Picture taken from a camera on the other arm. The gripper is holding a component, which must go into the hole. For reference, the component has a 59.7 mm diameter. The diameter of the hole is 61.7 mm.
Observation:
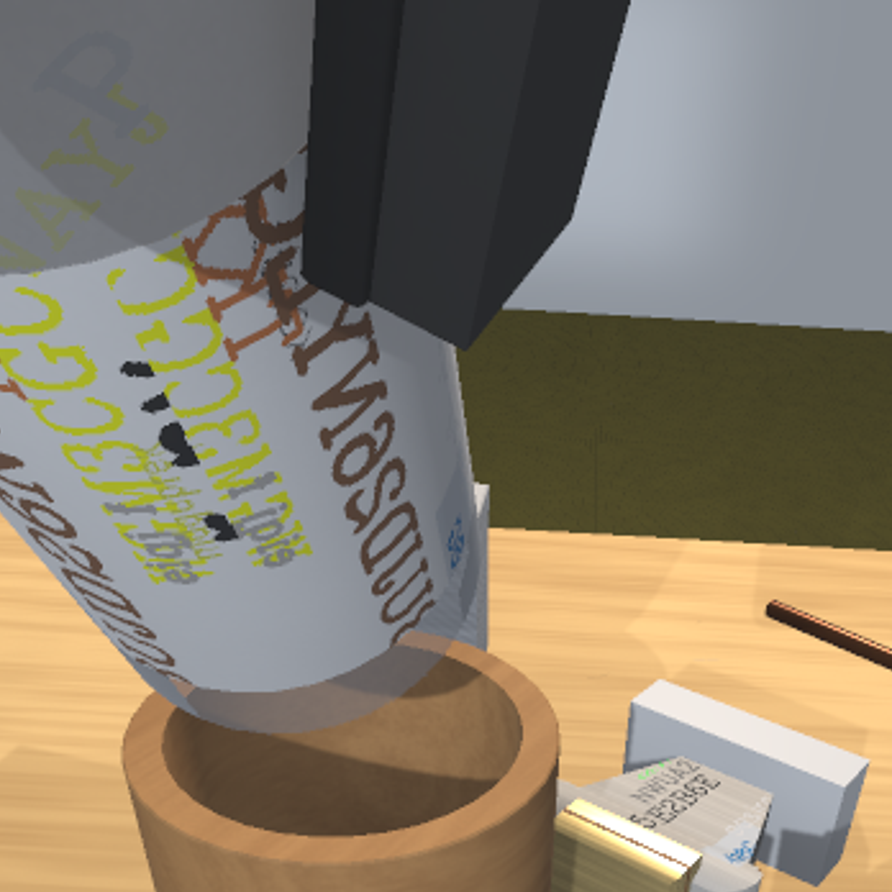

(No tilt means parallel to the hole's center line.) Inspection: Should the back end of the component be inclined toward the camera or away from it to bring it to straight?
The back end should be inclined 33° away from the camera.

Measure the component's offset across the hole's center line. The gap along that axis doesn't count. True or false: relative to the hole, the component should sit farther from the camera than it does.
False

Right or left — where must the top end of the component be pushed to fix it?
It must be pushed to the right.

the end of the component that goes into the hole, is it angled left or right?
right

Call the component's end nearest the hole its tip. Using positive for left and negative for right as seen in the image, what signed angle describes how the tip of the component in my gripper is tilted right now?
-10°

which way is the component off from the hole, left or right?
left

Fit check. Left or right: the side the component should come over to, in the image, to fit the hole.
Right

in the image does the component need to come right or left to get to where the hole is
right
